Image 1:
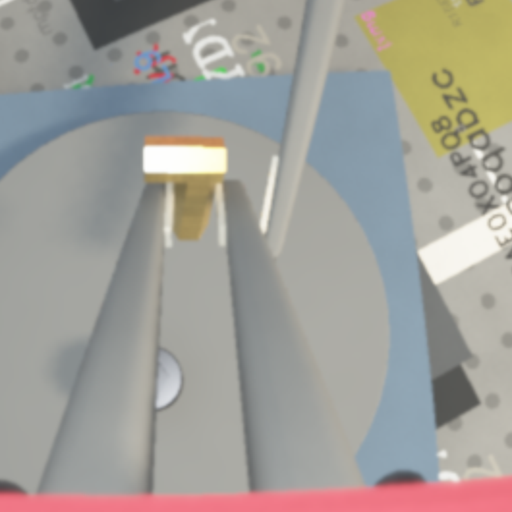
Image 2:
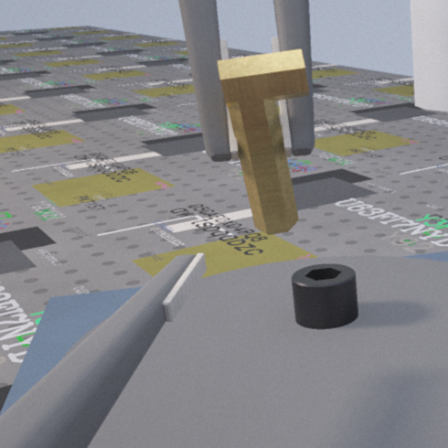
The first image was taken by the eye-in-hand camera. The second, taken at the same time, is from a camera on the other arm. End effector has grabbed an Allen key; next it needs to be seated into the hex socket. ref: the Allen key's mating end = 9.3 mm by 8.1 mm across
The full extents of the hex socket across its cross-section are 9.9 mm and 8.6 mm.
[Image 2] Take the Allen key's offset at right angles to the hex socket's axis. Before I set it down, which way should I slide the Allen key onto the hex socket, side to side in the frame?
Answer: Right
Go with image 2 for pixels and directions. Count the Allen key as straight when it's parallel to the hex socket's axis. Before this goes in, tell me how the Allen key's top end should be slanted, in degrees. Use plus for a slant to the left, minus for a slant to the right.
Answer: -4.8°
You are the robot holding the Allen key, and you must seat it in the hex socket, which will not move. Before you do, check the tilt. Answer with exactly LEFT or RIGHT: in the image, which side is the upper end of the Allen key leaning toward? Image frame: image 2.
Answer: LEFT
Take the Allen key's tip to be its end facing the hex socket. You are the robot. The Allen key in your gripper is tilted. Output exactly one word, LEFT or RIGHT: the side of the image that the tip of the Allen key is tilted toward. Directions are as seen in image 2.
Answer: RIGHT
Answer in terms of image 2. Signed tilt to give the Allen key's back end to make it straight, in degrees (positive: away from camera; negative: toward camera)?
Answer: +10.7°
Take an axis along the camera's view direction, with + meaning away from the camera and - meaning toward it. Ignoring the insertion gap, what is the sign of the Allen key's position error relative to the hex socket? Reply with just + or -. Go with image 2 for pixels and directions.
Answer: -
